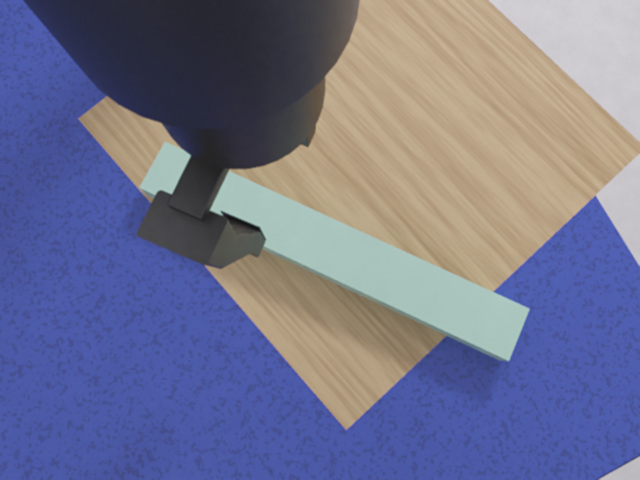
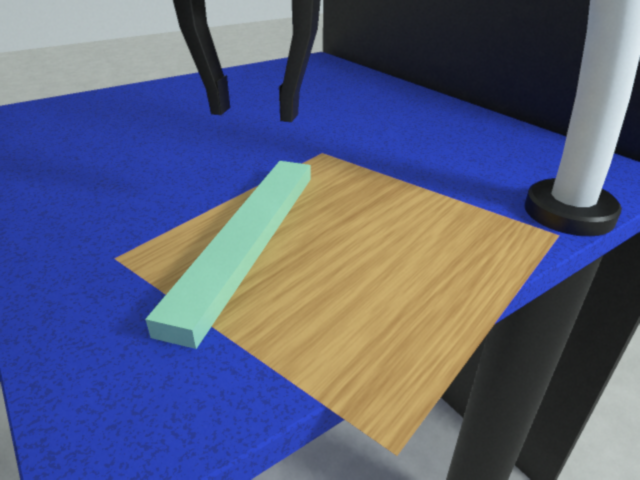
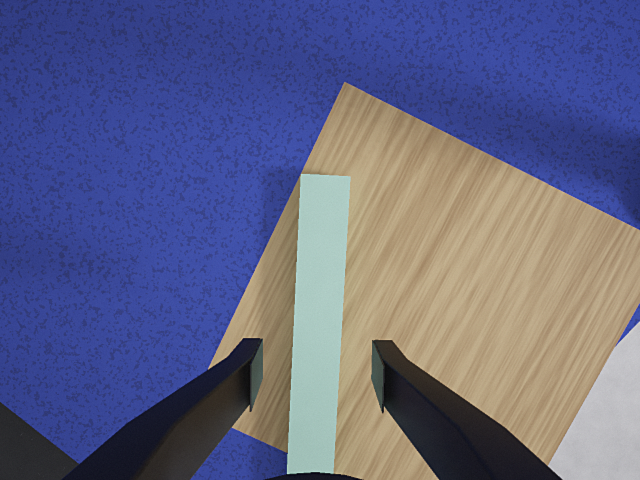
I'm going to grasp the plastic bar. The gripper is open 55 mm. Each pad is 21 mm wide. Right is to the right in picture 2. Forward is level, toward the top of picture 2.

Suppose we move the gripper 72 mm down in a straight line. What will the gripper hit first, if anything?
Nothing
